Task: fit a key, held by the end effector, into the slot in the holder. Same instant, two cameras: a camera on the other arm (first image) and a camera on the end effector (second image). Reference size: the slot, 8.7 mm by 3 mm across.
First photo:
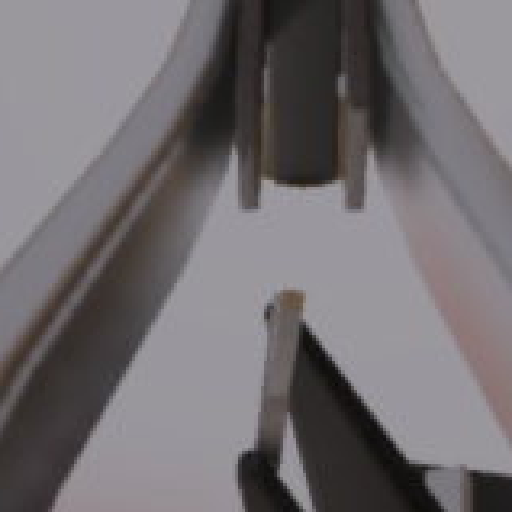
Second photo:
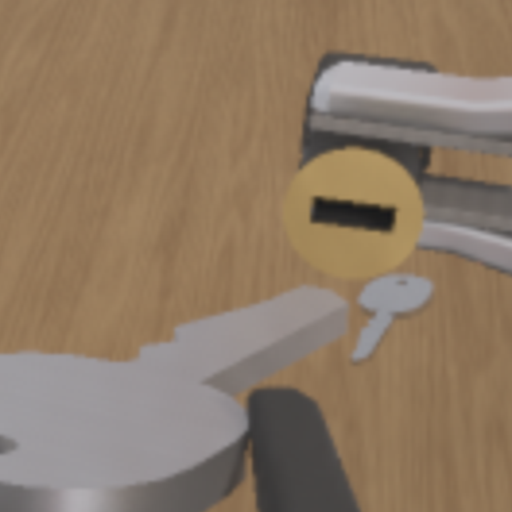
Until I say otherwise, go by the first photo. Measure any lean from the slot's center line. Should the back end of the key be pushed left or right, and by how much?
Right, 3°
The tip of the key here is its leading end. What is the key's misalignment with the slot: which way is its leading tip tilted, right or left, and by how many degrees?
Right, 3 degrees
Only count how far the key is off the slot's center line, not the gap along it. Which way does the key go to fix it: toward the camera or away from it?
Toward the camera, 1.7 mm.
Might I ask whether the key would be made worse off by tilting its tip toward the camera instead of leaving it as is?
Yes
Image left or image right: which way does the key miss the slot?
Image left
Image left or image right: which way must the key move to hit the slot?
Image right
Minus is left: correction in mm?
1.0 mm
